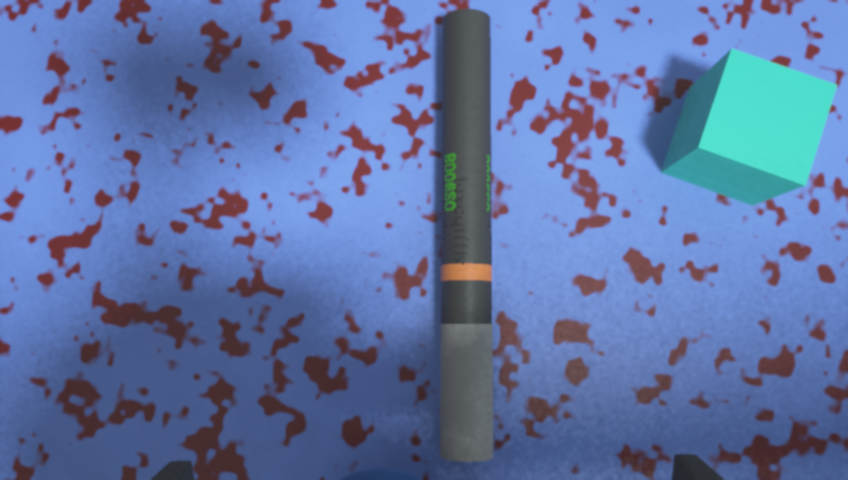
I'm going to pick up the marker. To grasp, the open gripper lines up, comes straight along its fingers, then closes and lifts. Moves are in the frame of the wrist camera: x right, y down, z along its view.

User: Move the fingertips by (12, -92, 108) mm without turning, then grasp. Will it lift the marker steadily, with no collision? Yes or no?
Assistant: Yes
